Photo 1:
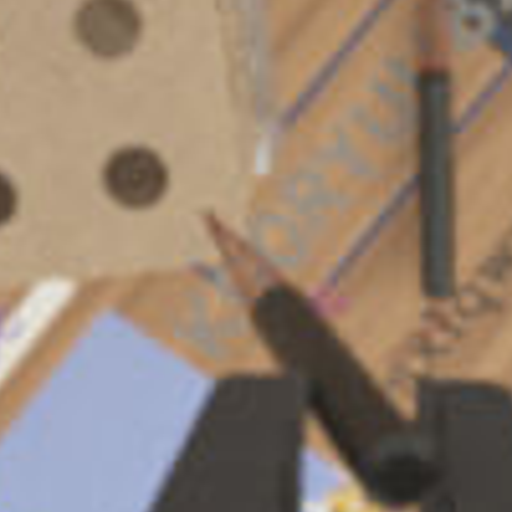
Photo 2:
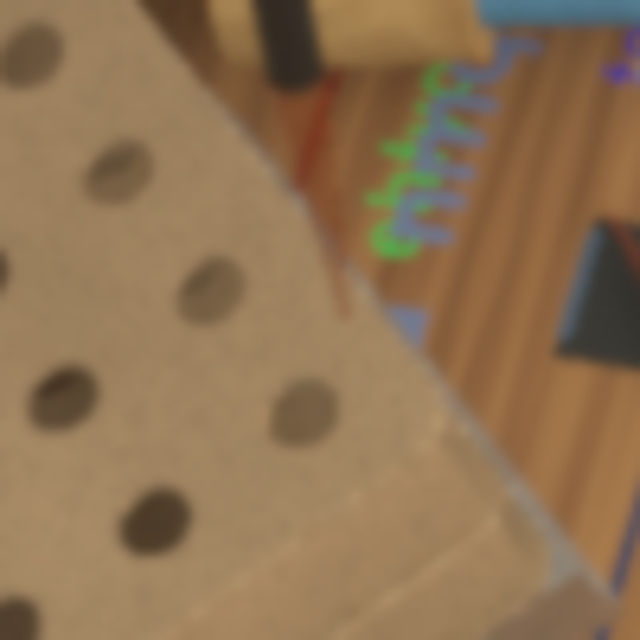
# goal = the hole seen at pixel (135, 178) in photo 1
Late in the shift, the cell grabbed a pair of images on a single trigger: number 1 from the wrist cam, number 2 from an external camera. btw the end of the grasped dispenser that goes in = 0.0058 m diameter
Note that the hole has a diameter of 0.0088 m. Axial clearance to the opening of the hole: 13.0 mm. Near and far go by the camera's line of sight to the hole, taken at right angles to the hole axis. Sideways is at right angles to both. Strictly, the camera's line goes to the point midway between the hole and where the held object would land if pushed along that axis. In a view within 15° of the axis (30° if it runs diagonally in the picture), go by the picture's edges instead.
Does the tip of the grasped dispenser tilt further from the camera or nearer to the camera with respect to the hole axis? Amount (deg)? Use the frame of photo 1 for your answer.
Further, 8.5 deg
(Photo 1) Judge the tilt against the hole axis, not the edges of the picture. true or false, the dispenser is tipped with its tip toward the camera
false
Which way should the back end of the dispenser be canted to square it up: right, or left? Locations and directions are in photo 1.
It should be canted left.
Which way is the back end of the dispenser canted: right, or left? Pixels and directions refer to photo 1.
It's canted right.
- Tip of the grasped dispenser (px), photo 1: (206, 213)
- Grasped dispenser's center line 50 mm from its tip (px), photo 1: (305, 347)
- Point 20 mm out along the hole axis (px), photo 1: (113, 227)
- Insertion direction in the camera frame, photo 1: [0.05, -0.33, 0.94]
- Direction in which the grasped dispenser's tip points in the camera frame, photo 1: [-0.21, -0.26, 0.94]
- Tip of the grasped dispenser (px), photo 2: (345, 316)
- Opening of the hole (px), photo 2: (301, 412)
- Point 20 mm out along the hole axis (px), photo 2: (236, 330)
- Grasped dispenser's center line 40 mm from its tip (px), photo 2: (295, 72)
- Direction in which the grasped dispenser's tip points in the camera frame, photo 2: [-0.08, 0.51, 0.86]
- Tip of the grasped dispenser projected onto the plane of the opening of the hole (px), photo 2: (385, 370)
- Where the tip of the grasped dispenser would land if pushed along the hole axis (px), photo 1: (214, 182)
